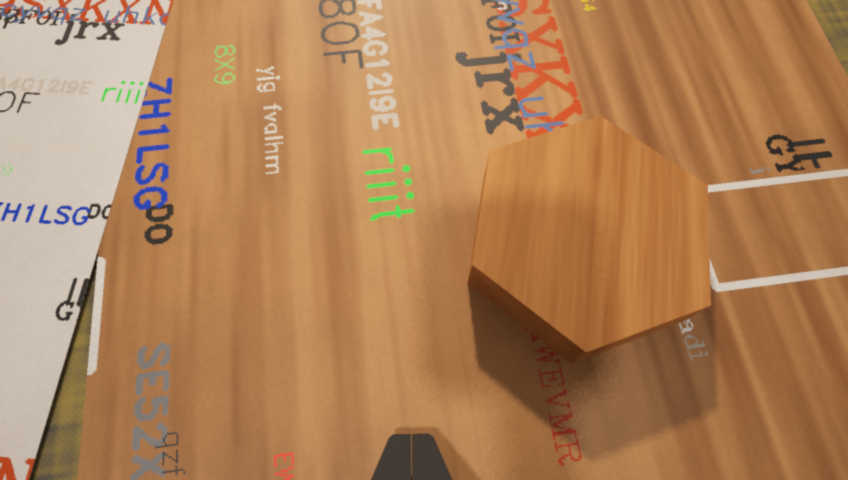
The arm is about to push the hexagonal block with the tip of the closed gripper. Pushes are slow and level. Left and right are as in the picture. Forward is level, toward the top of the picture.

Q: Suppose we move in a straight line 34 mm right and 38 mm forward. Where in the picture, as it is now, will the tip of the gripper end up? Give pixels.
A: (557, 270)

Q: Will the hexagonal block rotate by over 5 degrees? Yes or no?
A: No

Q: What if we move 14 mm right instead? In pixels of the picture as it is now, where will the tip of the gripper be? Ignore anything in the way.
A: (478, 442)
